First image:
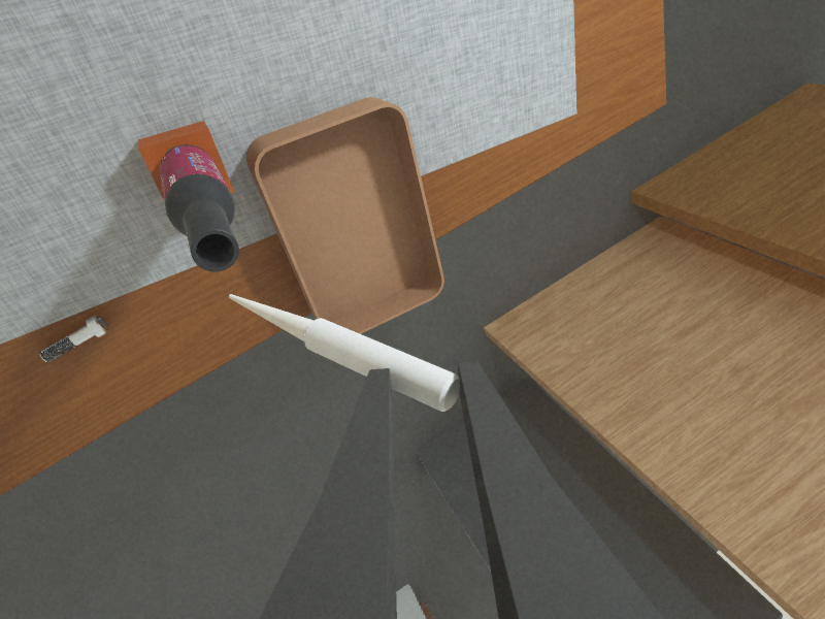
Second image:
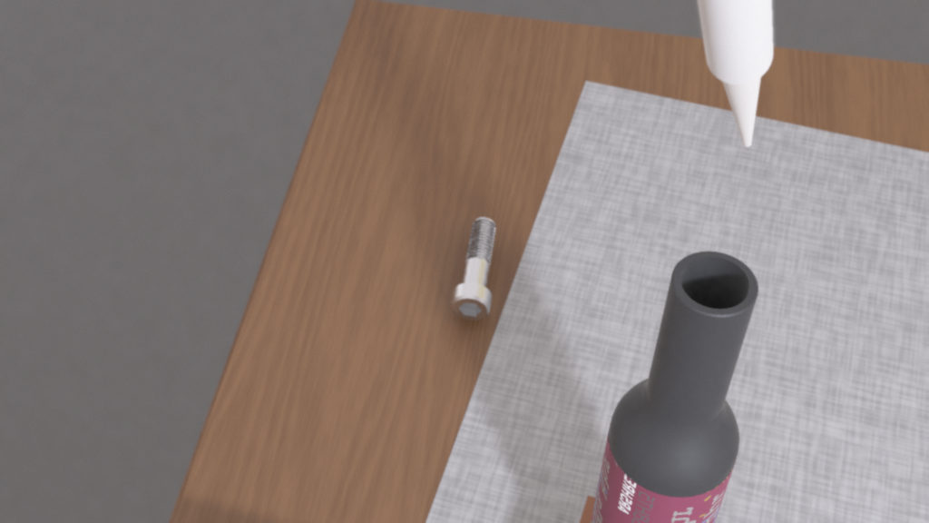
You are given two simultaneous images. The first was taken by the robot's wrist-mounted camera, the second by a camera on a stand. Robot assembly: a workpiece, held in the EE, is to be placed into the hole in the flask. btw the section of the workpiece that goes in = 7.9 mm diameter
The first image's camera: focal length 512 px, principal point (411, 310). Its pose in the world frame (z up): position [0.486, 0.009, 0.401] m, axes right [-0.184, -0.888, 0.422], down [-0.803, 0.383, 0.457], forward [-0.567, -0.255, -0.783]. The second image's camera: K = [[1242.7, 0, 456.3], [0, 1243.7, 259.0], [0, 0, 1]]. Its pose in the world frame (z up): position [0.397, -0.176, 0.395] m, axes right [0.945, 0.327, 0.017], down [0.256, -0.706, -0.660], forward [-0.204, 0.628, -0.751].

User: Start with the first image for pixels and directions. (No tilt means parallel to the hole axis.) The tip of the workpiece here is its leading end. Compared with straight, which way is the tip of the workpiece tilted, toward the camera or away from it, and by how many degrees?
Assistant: Toward the camera, 4.1°

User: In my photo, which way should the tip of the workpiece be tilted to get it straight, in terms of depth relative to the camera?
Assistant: Away from the camera

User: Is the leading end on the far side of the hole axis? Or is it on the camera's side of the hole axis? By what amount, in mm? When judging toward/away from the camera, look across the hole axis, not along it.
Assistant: far side, 1 mm

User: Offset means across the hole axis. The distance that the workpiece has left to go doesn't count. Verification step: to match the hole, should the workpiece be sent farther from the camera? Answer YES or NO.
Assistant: NO

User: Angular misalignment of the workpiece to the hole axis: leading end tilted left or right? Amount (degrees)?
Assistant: left, 29.7°
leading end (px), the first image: (230, 296)
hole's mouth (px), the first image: (215, 251)
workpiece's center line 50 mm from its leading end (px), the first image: (330, 340)
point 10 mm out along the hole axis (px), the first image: (218, 259)
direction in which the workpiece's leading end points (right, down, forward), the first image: [-0.82, -0.30, 0.49]
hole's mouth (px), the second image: (715, 282)
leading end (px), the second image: (747, 143)
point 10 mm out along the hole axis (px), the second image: (722, 253)
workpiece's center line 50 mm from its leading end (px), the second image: (738, 38)
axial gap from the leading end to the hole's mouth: 43 mm
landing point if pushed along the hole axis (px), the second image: (711, 280)
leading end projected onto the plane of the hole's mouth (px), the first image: (216, 253)

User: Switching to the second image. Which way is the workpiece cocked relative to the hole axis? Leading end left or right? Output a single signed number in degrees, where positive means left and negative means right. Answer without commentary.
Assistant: -6.5

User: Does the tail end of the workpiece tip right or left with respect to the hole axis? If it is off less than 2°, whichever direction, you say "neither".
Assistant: left
